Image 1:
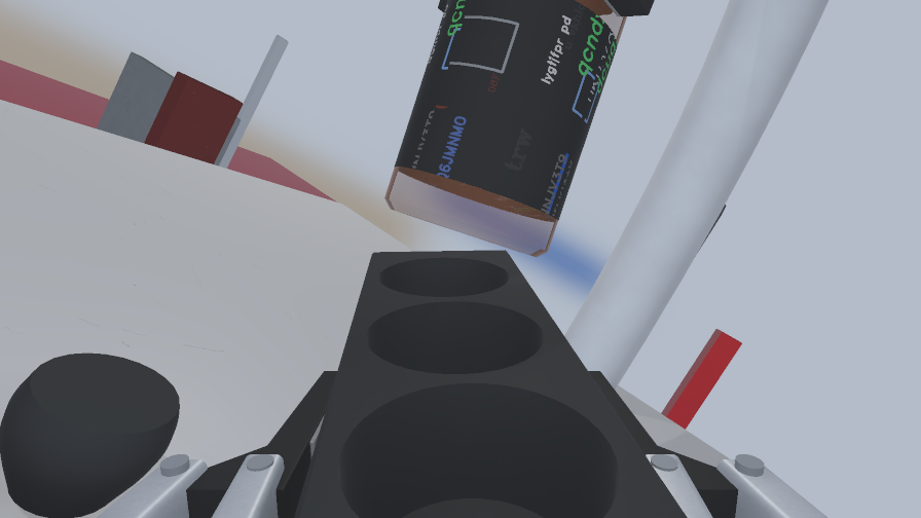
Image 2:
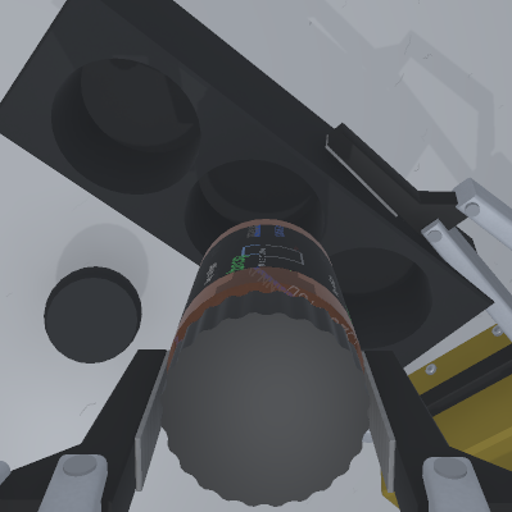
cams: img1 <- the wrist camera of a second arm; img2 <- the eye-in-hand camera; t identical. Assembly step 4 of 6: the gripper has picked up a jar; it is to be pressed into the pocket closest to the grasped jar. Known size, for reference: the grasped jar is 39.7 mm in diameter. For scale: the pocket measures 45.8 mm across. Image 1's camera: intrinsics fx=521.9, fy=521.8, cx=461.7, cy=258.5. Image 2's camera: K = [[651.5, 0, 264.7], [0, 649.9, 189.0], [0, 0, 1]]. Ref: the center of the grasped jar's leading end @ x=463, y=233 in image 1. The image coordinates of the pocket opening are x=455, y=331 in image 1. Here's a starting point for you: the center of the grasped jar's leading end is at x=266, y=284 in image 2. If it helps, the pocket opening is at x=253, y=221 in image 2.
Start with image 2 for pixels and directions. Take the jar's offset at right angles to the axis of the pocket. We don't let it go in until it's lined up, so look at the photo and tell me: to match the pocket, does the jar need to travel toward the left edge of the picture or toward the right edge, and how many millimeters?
Toward the left edge, 6 mm

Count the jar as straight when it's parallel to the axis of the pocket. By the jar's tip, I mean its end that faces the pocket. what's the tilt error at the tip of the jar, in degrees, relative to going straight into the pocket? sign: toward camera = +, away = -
-22°

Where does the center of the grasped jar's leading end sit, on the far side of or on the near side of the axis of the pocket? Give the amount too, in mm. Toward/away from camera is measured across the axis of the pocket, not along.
Far side, 2 mm

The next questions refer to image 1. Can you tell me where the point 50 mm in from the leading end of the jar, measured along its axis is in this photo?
x=531, y=26

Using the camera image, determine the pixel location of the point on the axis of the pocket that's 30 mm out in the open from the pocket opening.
x=455, y=218

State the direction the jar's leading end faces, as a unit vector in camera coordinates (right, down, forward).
[-0.31, 0.95, 0.04]

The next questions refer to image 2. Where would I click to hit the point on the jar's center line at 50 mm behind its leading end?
x=265, y=356

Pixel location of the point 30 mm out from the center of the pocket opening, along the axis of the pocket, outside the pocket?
x=244, y=279

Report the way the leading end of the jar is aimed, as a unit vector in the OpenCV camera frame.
[0.00, -0.17, 0.99]

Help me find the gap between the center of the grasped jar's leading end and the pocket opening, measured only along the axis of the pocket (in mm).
28 mm

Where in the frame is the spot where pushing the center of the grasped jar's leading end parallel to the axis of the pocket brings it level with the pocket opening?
x=271, y=229

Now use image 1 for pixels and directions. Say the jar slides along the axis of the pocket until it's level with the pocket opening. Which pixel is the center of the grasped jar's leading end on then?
x=462, y=342

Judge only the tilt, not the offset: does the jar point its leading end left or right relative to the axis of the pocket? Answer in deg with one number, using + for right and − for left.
-18

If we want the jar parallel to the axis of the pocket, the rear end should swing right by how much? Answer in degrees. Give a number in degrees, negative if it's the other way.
-18
